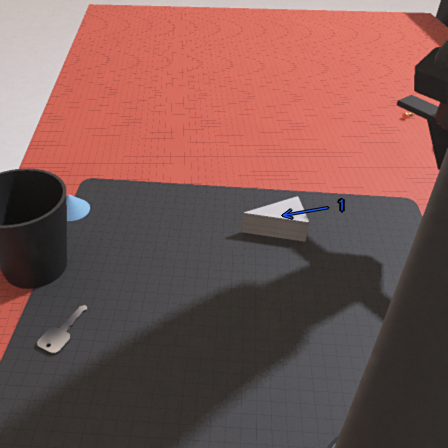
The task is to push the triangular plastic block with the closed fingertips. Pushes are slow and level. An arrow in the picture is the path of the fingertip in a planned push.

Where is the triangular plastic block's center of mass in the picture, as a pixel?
(282, 219)
